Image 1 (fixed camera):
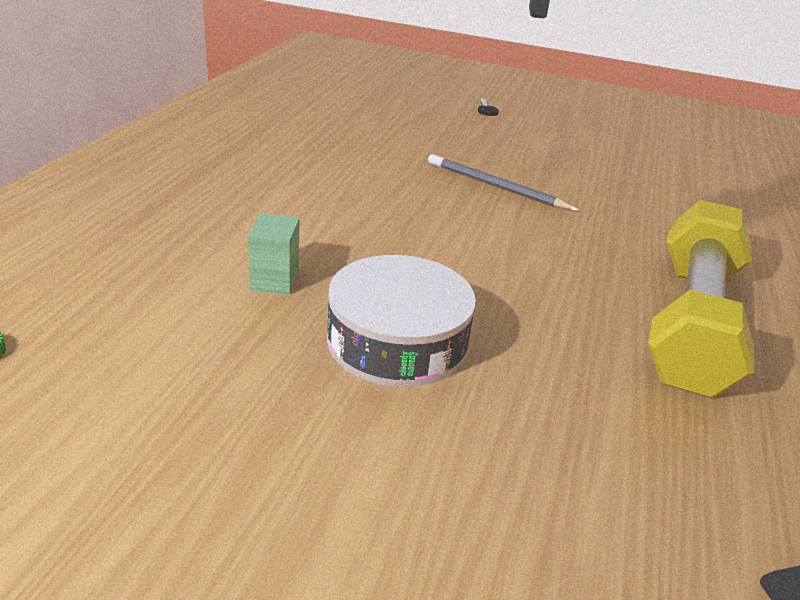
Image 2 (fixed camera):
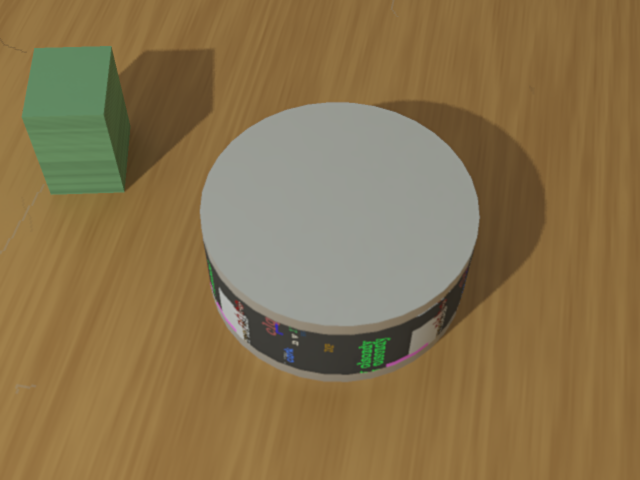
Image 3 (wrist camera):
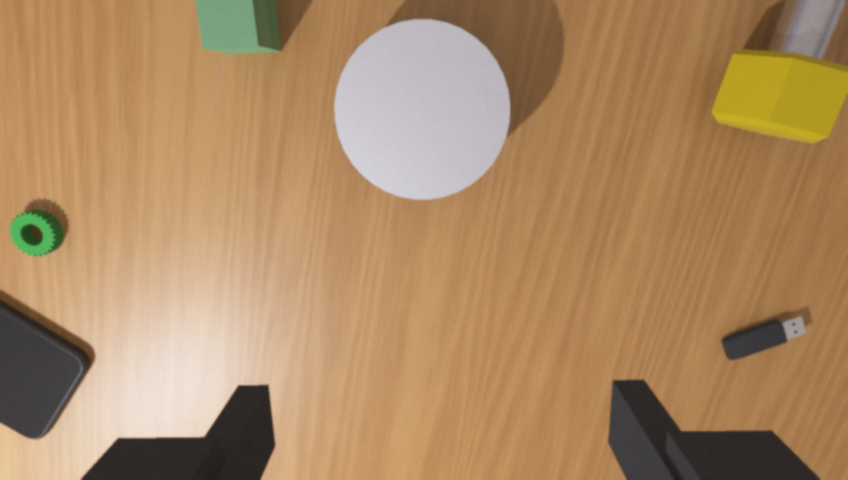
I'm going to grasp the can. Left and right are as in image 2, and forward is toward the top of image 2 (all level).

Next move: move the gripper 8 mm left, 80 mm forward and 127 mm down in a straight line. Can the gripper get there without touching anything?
Yes.
